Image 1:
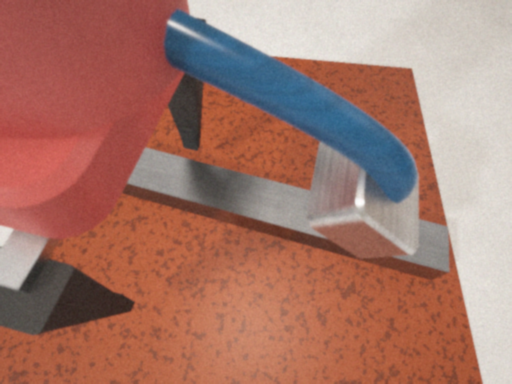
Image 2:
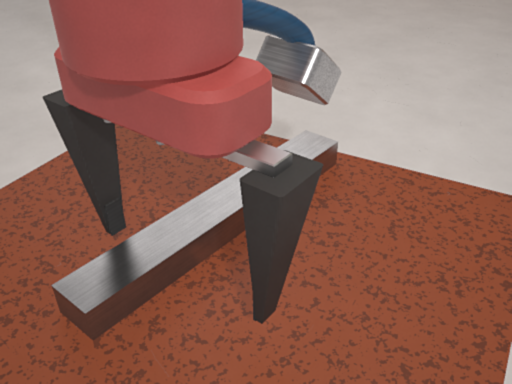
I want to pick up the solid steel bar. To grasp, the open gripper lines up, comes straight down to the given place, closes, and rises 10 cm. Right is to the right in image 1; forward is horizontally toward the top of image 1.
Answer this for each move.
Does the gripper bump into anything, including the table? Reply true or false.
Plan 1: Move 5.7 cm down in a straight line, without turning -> true
